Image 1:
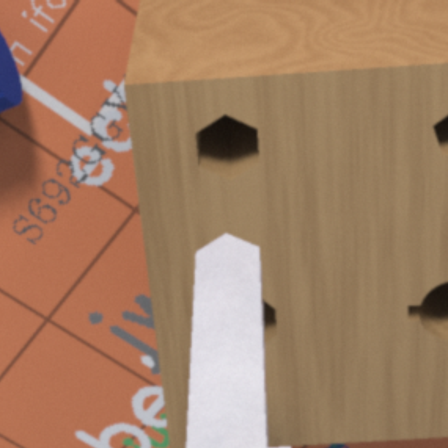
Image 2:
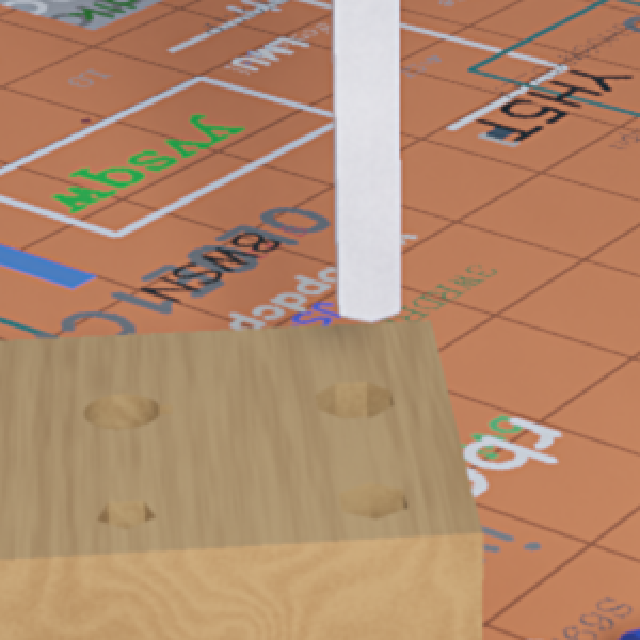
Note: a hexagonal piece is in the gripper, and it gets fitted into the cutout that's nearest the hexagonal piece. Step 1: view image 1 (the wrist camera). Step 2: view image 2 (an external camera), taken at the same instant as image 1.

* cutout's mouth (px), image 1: [227, 147]
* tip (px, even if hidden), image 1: [229, 263]
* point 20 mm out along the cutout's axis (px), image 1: [227, 197]
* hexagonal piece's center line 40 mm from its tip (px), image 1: [228, 409]
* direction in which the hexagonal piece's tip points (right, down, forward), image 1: [0.00, -0.58, 0.81]
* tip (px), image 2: [368, 309]
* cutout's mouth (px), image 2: [373, 500]
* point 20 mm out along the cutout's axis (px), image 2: [371, 394]
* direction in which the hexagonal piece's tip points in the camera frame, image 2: [-0.02, 0.88, 0.48]
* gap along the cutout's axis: 33.1 mm
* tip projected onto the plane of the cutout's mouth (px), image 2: [370, 486]
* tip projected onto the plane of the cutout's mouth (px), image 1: [229, 174]
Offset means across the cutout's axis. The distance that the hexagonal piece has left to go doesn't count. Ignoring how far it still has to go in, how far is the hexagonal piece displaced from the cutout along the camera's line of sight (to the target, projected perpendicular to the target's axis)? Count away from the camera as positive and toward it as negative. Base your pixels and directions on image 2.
+5.1 mm
